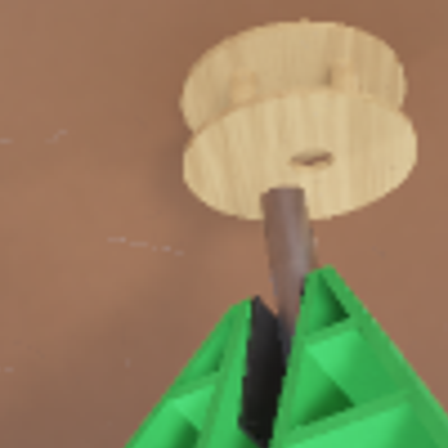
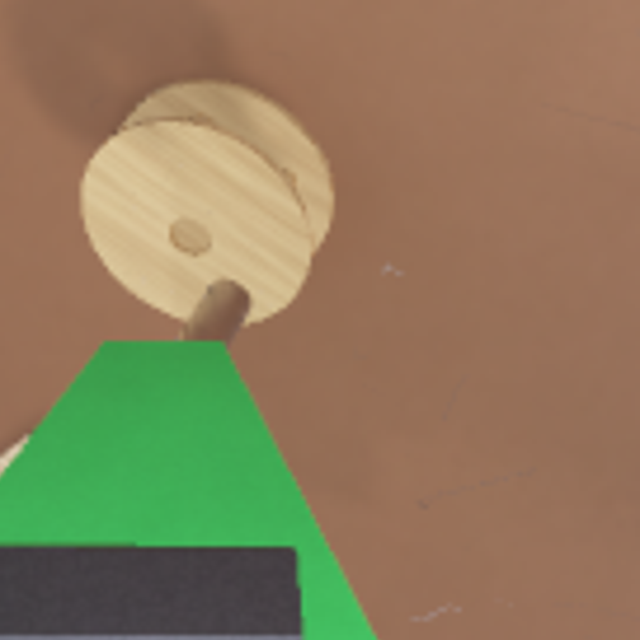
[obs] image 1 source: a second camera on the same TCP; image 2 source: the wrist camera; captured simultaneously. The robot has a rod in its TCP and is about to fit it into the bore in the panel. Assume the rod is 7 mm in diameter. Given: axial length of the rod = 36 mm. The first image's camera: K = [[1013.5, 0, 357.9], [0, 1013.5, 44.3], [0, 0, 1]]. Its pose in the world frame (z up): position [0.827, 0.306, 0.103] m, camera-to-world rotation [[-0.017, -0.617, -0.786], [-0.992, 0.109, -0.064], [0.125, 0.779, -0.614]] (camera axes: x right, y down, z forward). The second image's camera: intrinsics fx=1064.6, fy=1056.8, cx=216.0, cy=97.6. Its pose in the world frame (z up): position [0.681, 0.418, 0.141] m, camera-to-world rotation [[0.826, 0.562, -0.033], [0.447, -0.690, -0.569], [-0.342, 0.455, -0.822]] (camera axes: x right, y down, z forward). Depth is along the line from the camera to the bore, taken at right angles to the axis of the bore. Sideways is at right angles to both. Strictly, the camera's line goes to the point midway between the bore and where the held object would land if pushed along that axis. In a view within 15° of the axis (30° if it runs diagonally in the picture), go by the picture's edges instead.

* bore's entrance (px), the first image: (311, 161)
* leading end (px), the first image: (282, 197)
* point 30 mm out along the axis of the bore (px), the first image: (331, 335)
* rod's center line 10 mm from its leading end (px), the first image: (293, 257)
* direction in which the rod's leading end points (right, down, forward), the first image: [-0.20, -0.78, 0.59]
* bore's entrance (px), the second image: (189, 236)
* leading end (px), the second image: (230, 297)
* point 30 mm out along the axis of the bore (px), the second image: (109, 360)
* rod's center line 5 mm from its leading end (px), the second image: (216, 319)
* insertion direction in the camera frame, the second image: [0.34, -0.46, 0.82]
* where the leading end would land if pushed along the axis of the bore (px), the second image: (255, 252)
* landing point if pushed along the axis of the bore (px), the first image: (276, 132)

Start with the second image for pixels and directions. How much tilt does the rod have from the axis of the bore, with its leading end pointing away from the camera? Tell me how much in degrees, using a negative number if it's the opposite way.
-4

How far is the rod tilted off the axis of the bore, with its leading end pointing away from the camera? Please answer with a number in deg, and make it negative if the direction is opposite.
-4

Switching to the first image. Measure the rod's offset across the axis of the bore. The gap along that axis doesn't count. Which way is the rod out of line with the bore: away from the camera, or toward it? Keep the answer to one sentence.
It is out of line toward the camera.
